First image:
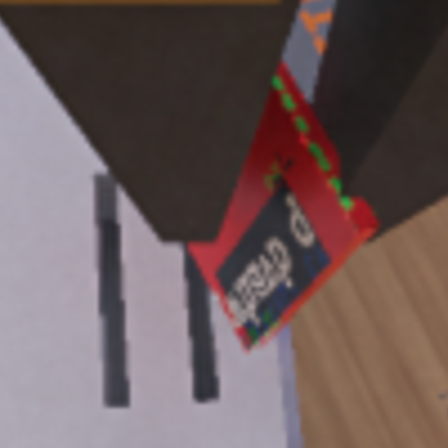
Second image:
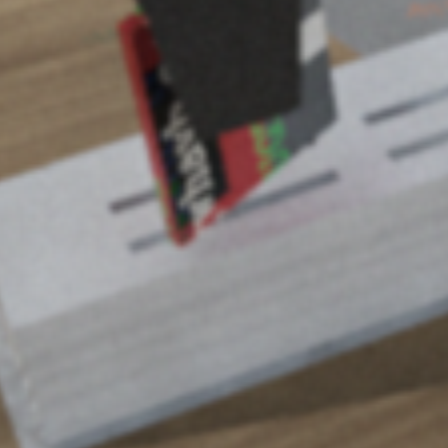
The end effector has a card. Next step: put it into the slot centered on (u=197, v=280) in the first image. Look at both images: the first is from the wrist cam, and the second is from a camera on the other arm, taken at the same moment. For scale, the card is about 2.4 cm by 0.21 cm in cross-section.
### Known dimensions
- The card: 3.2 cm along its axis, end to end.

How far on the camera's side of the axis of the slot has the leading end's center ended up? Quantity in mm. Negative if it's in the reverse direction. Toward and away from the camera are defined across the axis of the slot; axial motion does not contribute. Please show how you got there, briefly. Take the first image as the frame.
The first image: leading end at (195, 240), slot at (197, 280)
The second image: leading end at (255, 180), slot at (234, 210)
Let g be the gap along the axis, d the offset away from the first image's camera, and s the offset to the right in the first image
s ≈ 0.0 mm
In the first image it looks 3.8 mm out along the axis: 0.33 g + 0.94 d = 3.8
In the second image it looks 2.7 mm out along the axis: 0.83 g + 0.06 d - 0.55 s = 2.7
Solving: g = 3.0 mm, d = 3.0 mm
Final answer: -3.0
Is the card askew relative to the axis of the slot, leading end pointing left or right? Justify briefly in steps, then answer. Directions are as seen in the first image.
Leading end at (195, 240)
30 mm back along its center line: (284, 106)
If it were straight, that would be at (191, 102)
The difference has a component of 92.7 px right
At about 12.87 px/mm, that's 92.7 / 12.87 = 7.2 mm
Its back end leans asin(7.2 / 30) = 14° that way, so its leading end points left
Final answer: Left
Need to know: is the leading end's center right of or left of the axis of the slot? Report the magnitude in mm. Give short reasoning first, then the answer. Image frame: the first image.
Leading end at (195, 240), slot at (197, 280)
Gap along the axis ≈ 3.0 mm
Pushed straight in, it lands at (196, 251)
Its miss has a component of 0.4 px left
Scale that way ≈ 10.21 px/mm
Offset = 0.4 / 10.21 = 0.0 mm
Final answer: 0.0 mm
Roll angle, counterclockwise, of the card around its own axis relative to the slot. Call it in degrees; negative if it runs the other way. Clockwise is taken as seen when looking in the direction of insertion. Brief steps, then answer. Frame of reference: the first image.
Across its leading end, its midline runs from (139, 136) to (255, 350)
Matched to the slot, that would run from (187, 128) to (205, 360)
So it's rolled about 24° counterclockwise
Final answer: 24
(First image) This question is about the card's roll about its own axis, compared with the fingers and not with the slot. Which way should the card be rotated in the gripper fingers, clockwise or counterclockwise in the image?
Clockwise
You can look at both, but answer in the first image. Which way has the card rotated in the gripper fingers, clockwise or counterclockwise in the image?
Counterclockwise
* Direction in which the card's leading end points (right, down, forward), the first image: [-0.16, 0.39, 0.91]
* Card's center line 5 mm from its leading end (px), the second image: (249, 148)
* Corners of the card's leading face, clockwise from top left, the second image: (168, 241), (326, 113), (339, 121), (181, 250)
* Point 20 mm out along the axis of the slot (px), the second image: (197, 55)
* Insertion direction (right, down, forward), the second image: [0.15, 0.86, 0.49]
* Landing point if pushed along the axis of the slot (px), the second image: (261, 202)
